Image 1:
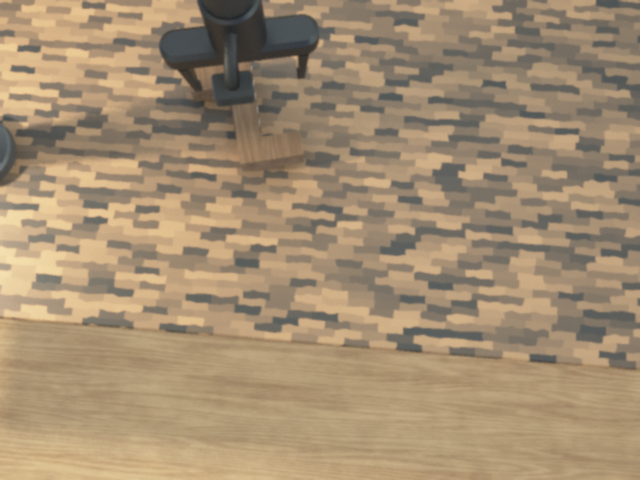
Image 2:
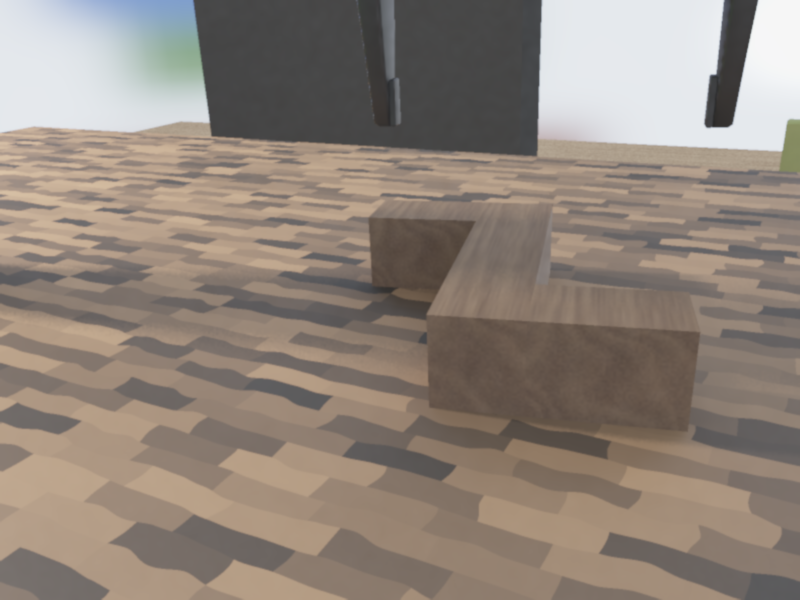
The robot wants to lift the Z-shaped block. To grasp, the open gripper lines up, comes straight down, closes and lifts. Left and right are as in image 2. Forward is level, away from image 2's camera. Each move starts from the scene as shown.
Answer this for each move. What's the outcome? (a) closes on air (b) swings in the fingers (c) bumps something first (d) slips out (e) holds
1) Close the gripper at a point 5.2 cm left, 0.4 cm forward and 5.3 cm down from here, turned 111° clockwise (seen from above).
c
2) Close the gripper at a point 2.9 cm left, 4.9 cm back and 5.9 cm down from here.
c
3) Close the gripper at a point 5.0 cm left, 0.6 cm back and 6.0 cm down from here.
e
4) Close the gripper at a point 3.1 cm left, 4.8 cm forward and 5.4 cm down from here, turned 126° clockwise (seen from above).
b
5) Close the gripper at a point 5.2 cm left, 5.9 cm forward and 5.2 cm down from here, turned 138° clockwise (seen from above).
d
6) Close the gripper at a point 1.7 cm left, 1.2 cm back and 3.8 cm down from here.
a
